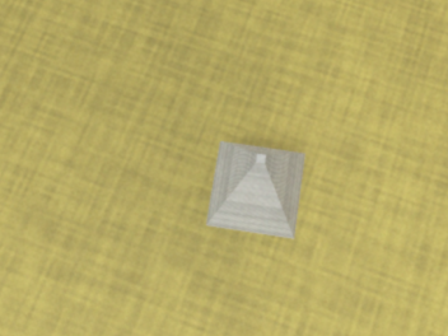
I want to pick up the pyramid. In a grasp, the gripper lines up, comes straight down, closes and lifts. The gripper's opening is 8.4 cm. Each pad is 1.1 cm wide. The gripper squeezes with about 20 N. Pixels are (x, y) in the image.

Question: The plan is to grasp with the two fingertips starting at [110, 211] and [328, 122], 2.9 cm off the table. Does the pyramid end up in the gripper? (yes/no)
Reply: no
